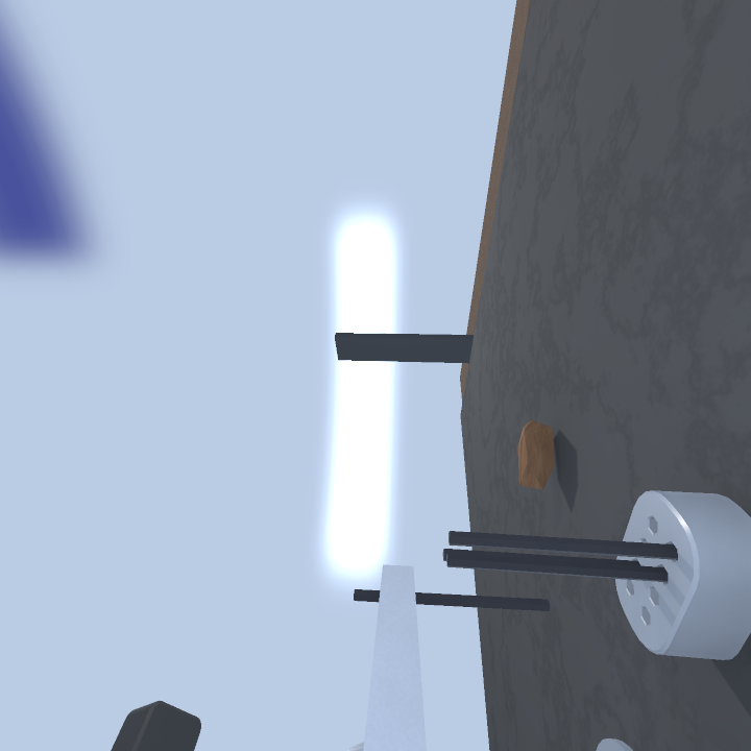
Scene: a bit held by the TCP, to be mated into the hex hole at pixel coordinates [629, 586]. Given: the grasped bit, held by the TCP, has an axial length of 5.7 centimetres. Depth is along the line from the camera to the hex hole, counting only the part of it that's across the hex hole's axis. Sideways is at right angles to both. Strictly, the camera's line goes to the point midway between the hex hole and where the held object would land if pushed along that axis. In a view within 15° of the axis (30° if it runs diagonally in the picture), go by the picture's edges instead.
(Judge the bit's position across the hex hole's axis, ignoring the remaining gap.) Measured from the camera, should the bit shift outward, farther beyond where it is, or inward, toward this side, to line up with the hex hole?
Inward

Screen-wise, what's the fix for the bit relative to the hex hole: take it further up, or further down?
Take it further up on the screen.
